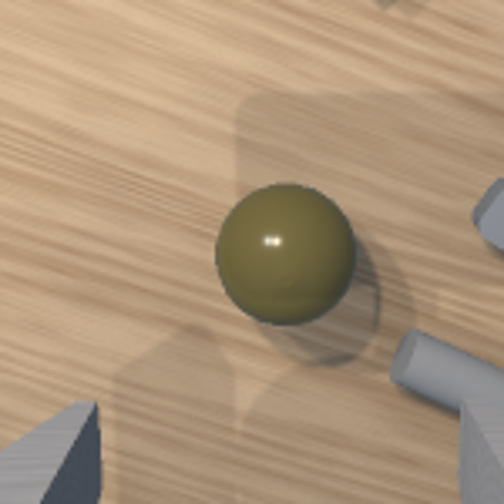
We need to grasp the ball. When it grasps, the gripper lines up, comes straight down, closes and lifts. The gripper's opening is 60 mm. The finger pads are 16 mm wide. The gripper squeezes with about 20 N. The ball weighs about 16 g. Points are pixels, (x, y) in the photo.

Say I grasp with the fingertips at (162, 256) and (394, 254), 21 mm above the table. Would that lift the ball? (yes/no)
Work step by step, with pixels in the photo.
Way in: clear.
The fingers overlap it by 16 mm from their tips.
Width at the pads: 36 mm
Once gripped, the pads press on it about 10° from head-on.
Weight: about 16 g
Center of mass: (286, 254), 0 mm horizontally from the middle of where it's gripped
The pads can hold that.
Answer: yes
